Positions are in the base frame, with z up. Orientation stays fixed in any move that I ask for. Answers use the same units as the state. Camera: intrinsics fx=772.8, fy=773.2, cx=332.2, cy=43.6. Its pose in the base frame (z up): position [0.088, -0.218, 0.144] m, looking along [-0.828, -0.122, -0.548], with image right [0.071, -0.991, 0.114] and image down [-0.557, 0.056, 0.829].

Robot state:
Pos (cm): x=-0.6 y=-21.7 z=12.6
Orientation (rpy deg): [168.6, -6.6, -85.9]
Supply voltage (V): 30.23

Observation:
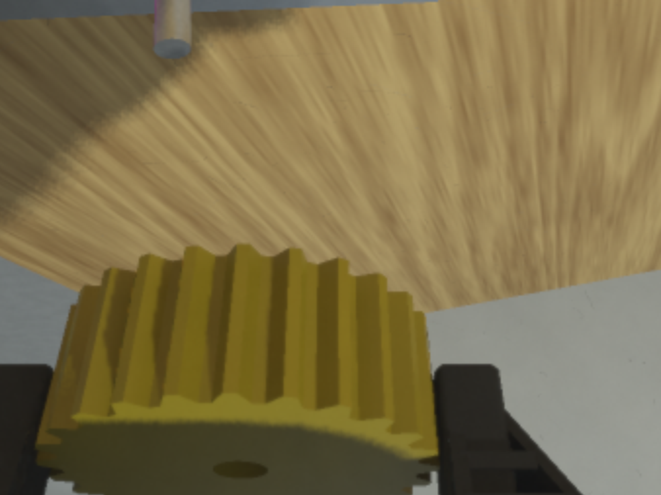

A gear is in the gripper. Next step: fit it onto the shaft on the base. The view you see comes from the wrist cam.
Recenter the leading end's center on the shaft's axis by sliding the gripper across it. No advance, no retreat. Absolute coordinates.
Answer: x=-0.7 y=-20.8 z=12.6
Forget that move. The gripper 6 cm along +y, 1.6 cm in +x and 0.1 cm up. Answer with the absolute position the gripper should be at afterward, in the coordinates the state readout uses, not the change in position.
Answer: x=1.0 y=-15.7 z=12.7
